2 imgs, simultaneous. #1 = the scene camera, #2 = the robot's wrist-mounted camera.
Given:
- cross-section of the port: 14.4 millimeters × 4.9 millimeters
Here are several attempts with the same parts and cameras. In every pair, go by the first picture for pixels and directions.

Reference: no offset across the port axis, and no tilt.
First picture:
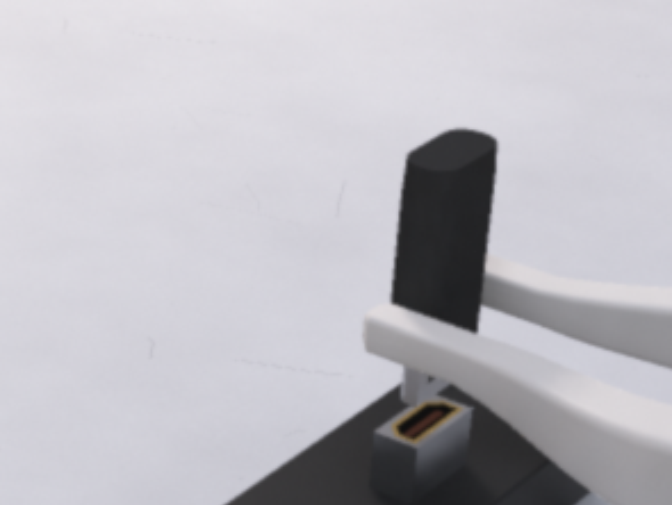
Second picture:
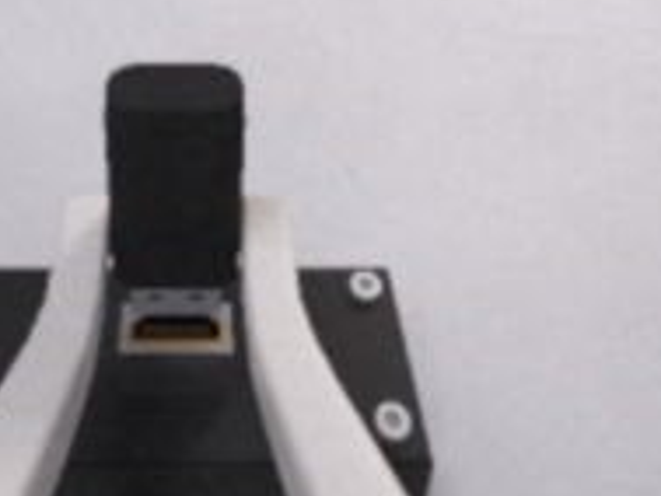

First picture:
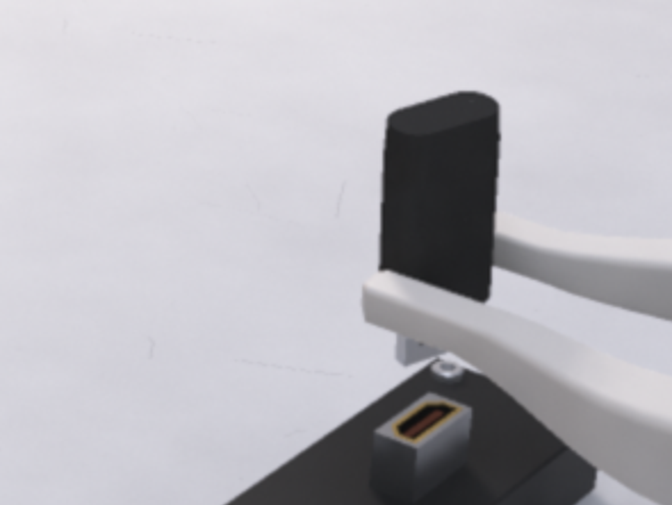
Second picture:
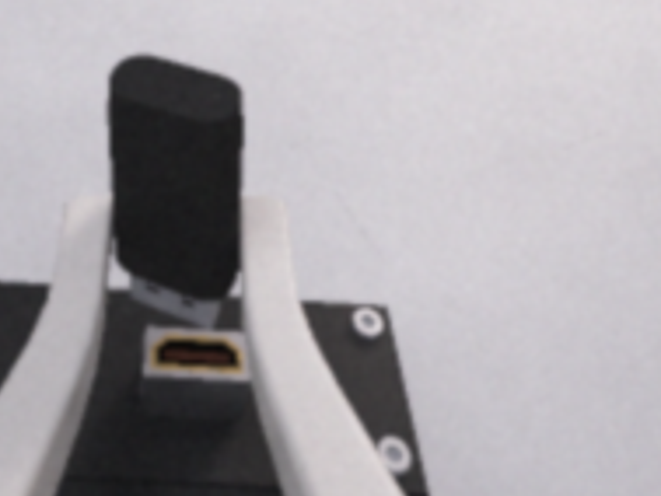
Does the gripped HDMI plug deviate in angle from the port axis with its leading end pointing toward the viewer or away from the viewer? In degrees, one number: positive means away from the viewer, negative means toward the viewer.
5.1

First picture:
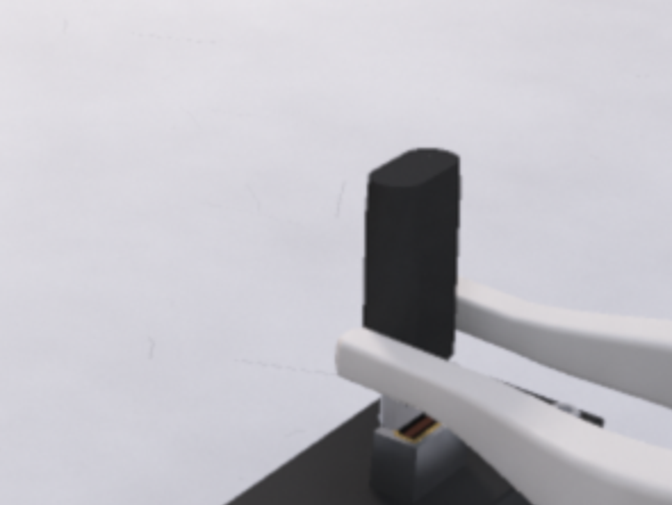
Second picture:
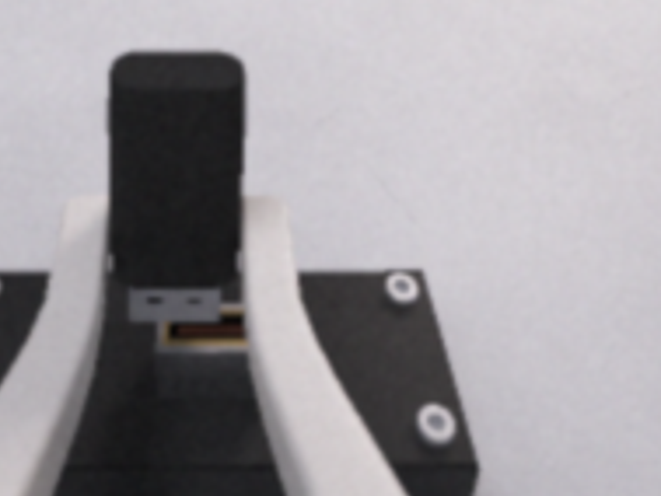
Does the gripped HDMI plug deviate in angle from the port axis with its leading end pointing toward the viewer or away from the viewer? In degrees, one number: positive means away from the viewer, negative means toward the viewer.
-2.7

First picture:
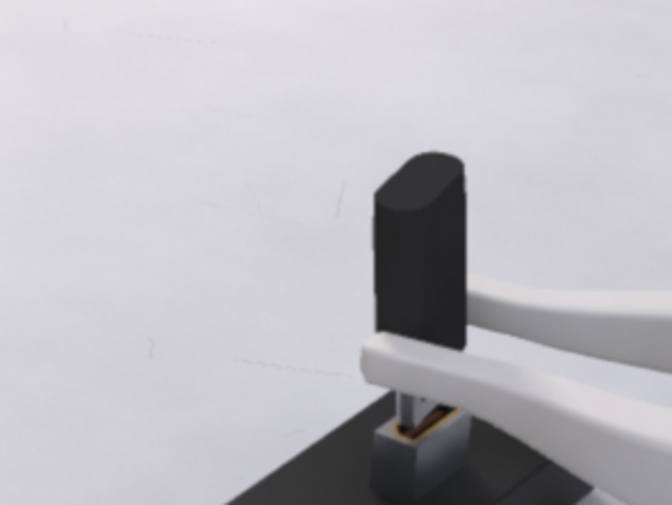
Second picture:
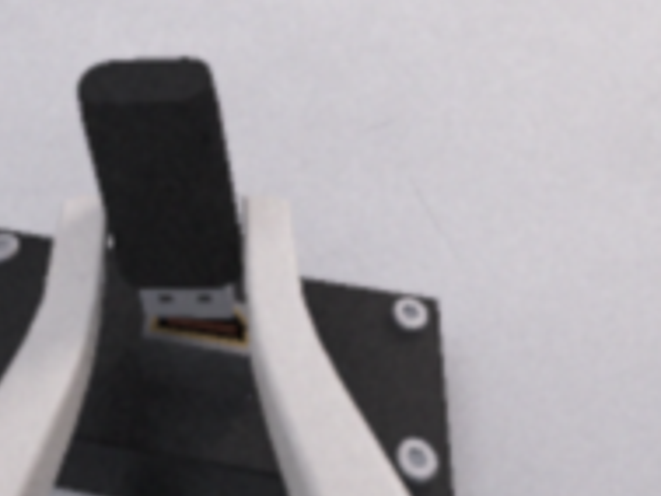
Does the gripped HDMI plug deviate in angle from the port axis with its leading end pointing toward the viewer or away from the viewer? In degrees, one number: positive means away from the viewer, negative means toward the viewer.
7.5

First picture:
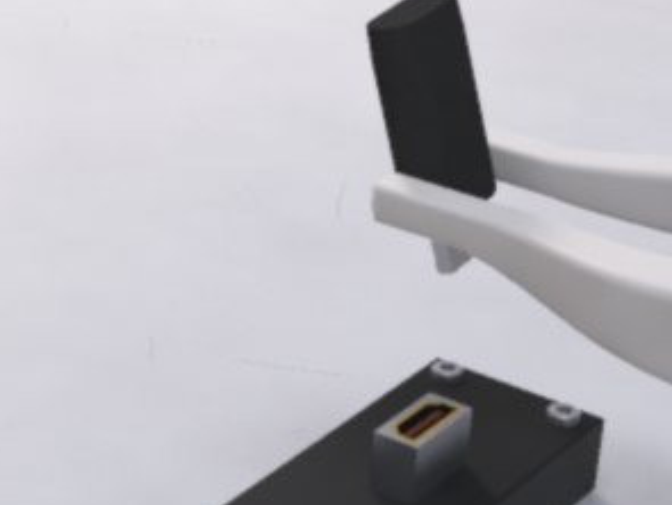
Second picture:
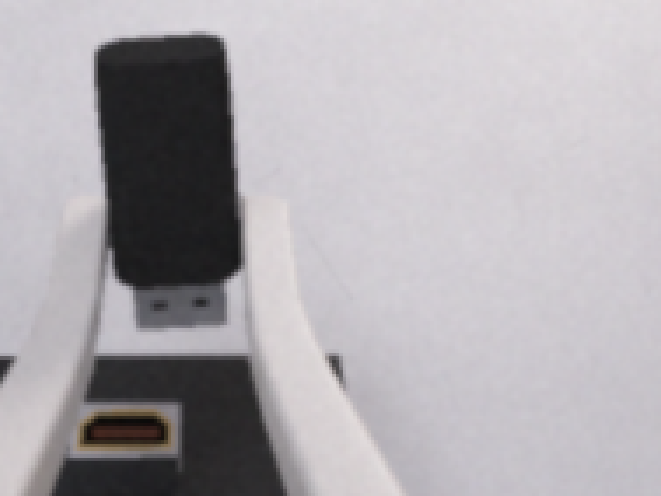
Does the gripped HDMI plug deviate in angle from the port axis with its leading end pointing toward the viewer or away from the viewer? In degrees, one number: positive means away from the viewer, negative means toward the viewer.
-3.8

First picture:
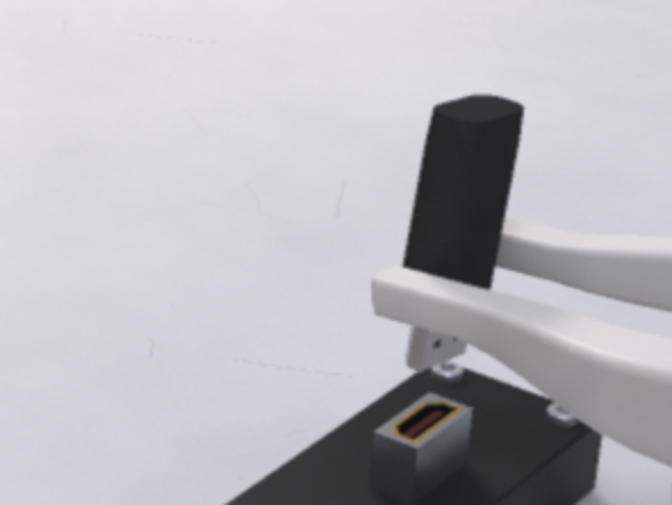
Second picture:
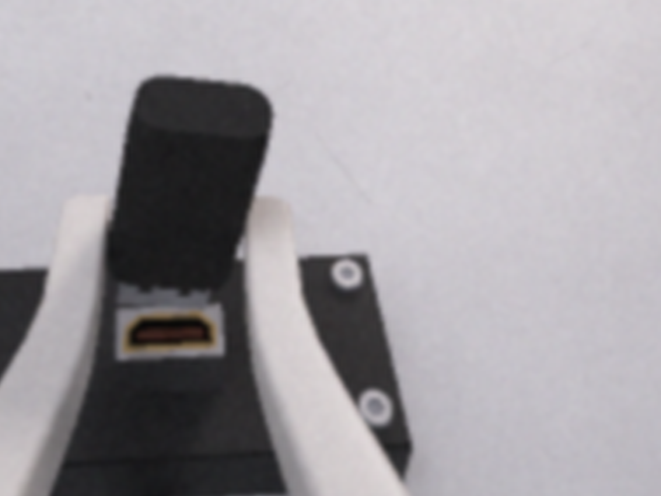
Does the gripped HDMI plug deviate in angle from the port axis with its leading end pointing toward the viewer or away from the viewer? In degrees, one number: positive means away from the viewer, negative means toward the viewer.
-6.9
